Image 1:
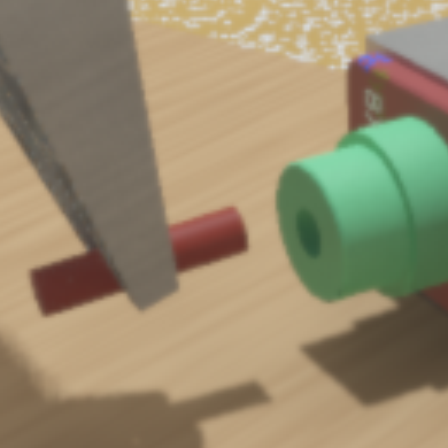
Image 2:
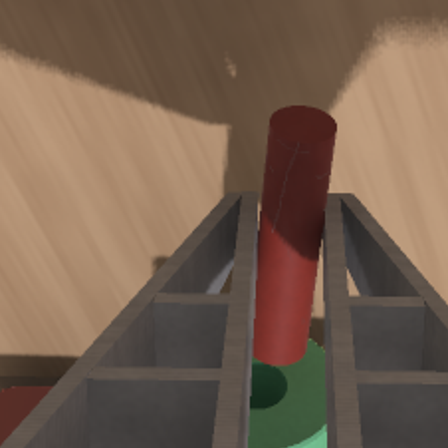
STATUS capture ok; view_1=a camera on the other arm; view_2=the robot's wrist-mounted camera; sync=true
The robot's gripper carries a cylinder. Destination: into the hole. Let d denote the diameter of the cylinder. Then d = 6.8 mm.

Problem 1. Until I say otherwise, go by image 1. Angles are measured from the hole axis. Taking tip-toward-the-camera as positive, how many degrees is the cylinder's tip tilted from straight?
5 degrees
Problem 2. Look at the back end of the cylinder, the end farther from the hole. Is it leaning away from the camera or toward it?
Away
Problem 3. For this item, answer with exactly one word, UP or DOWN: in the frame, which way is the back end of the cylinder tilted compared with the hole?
DOWN
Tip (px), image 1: (238, 229)
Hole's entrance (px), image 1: (308, 233)
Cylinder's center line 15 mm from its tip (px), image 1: (138, 261)
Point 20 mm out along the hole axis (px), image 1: (179, 270)
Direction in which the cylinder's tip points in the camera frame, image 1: [0.89, -0.29, 0.35]
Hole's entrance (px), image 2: (256, 385)
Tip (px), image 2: (276, 344)
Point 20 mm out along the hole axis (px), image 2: (258, 260)
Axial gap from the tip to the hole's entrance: 9.6 mm
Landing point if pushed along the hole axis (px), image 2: (274, 402)
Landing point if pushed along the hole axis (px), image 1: (299, 211)
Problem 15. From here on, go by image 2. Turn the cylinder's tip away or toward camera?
away
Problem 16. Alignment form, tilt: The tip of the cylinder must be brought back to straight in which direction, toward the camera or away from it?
The tip must be brought back 4° away from the camera.
